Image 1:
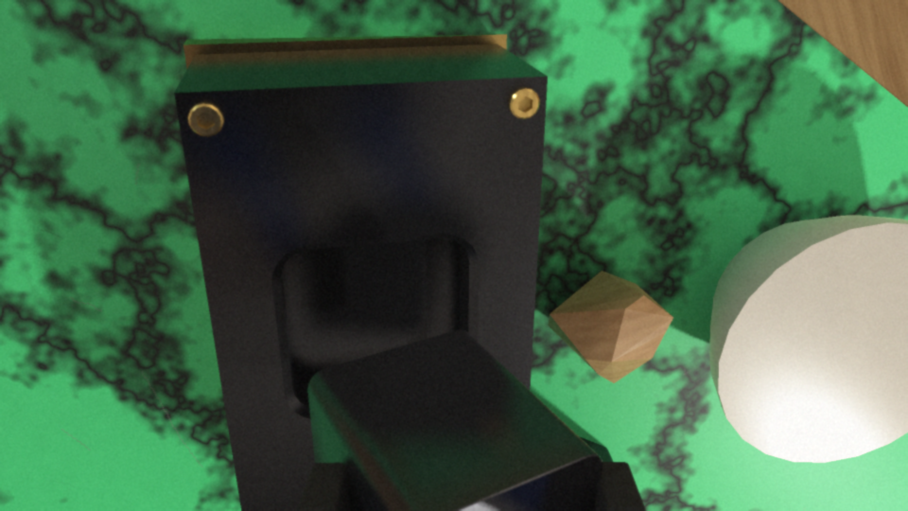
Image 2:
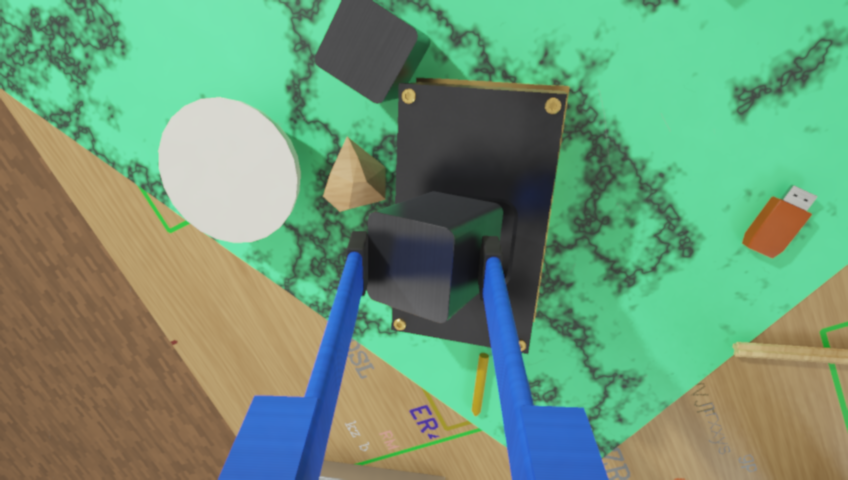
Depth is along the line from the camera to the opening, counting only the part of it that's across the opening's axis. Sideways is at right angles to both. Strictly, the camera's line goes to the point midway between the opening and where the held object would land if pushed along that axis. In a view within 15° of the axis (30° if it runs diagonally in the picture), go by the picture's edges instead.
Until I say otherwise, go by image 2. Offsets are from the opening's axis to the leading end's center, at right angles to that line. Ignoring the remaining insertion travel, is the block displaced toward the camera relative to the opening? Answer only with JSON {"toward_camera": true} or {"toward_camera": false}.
{"toward_camera": true}
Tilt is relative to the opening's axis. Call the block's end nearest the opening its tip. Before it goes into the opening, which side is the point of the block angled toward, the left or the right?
It's angled toward the right.
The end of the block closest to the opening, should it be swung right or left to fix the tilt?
It should be swung left.
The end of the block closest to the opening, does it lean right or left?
It leans right.
